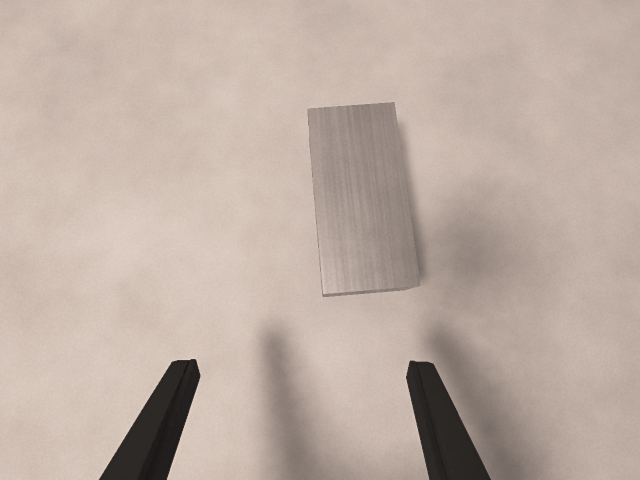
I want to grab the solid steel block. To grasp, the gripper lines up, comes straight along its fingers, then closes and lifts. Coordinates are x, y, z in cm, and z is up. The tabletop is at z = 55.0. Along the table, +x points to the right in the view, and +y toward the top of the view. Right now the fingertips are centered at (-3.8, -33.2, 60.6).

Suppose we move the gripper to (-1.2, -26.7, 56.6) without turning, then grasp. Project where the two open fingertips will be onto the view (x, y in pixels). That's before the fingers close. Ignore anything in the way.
(297, 201) and (436, 202)

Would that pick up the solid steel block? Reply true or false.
true

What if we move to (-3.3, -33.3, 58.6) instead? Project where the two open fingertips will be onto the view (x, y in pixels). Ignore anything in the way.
(234, 362) and (410, 363)
